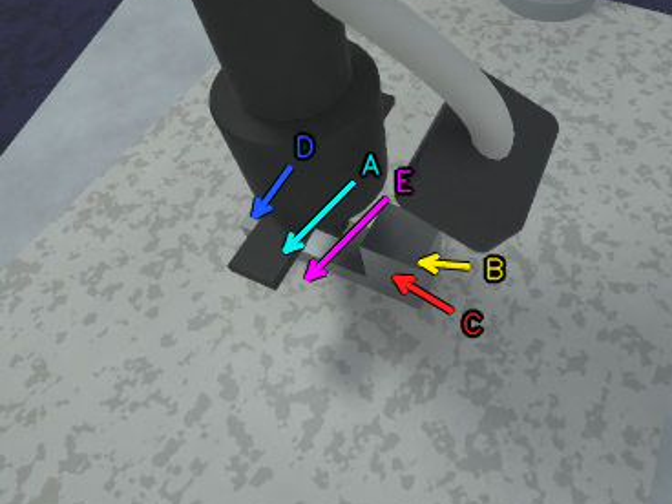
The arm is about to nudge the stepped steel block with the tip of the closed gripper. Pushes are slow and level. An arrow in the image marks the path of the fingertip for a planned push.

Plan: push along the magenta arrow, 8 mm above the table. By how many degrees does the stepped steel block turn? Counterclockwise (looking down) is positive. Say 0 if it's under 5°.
48
